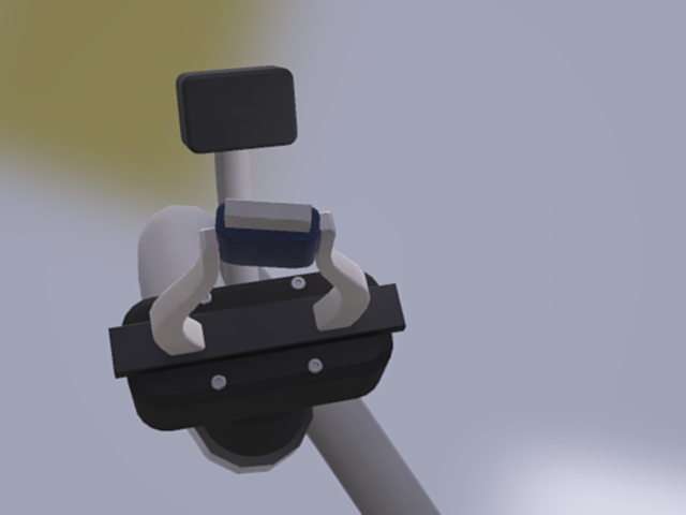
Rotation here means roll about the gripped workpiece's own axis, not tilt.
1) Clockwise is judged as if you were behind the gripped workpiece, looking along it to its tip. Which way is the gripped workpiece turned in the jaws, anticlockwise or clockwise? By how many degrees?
anticlockwise, 13.3°
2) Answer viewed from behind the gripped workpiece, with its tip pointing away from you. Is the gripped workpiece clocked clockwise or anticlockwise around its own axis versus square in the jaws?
anticlockwise
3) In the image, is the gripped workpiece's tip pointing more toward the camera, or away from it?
toward
